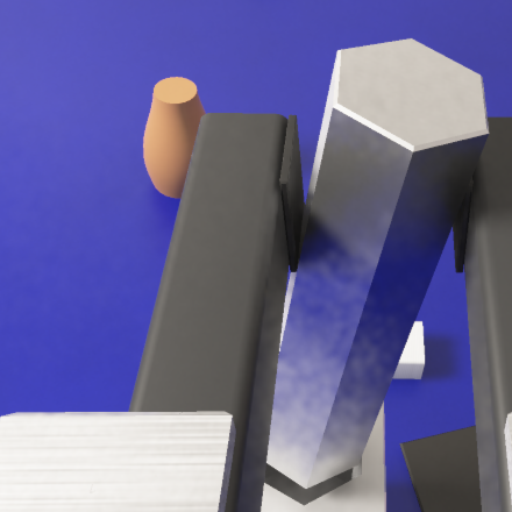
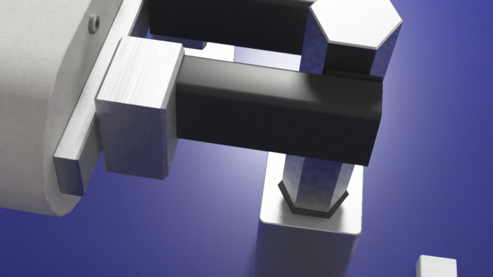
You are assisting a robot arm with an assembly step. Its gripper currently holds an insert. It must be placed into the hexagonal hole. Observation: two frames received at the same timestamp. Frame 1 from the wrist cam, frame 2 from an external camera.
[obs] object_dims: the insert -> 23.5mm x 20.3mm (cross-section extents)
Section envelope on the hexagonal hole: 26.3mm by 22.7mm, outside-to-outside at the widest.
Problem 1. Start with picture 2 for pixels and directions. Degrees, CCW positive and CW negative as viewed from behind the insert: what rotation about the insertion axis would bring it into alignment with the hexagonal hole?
2°

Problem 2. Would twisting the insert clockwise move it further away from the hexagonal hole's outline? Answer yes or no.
Yes

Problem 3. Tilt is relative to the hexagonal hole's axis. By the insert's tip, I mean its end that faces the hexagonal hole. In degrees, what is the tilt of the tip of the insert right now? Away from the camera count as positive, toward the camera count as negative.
+6°

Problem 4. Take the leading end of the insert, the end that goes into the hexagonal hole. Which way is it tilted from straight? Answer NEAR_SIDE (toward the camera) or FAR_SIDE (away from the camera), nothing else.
FAR_SIDE

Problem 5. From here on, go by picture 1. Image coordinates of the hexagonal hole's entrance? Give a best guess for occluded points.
(307, 443)

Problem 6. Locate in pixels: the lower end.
(309, 434)

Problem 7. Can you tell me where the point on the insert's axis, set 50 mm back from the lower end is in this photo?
(353, 286)

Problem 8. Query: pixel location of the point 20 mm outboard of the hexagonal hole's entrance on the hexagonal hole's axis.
(311, 393)

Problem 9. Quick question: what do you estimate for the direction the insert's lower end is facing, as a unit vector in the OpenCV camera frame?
[-0.24, 0.70, 0.68]

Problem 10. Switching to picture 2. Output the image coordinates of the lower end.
(314, 184)

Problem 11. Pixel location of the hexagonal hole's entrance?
(313, 189)

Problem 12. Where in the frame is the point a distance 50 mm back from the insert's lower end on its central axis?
(332, 107)

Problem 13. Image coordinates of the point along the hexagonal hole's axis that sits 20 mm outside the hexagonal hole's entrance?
(320, 157)

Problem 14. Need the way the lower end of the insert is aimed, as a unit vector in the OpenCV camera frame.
[-0.04, 0.52, 0.85]

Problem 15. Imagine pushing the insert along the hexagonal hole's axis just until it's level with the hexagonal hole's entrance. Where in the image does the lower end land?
(312, 190)

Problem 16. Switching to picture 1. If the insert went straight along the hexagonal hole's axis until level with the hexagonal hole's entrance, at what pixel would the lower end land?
(309, 444)
